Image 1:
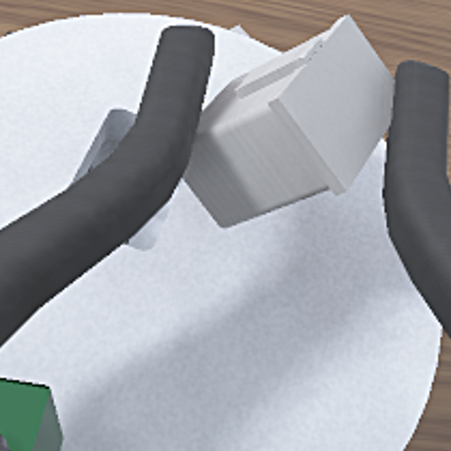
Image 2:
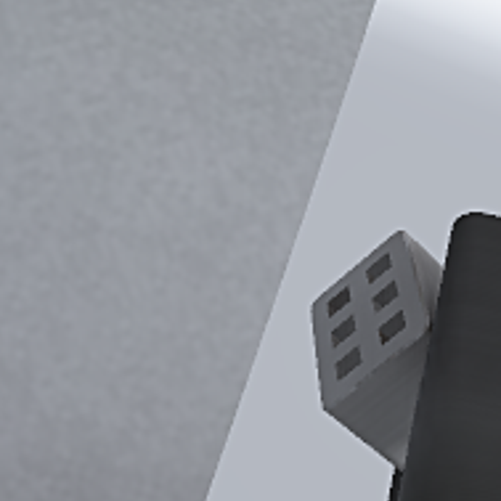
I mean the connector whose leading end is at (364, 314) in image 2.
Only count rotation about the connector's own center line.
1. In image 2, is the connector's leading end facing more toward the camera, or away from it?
Toward
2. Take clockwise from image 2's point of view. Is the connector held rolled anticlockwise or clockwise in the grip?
Anticlockwise
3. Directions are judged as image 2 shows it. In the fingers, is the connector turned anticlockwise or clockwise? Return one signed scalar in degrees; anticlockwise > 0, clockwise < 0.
25.8
